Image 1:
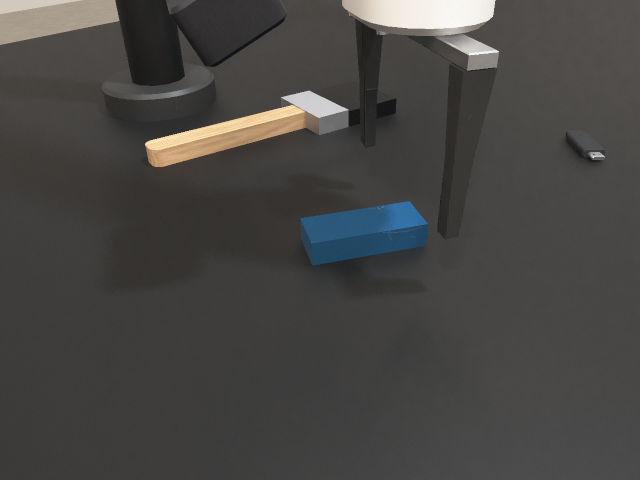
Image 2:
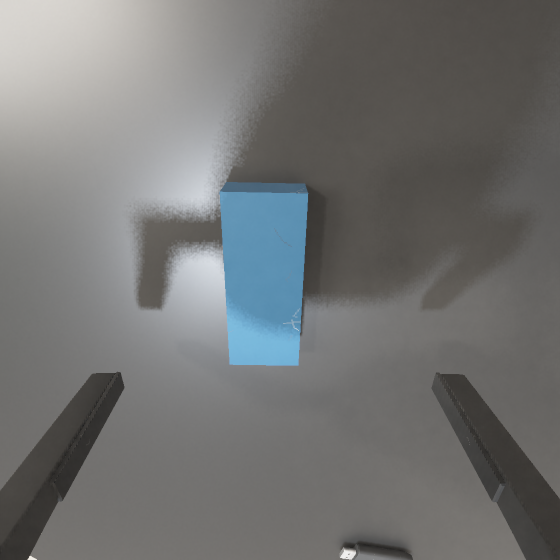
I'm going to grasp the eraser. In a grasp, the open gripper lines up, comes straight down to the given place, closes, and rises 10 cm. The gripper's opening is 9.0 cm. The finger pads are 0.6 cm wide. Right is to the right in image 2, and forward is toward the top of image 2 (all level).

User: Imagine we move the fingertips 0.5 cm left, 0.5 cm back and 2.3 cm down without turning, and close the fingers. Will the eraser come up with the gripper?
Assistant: Yes
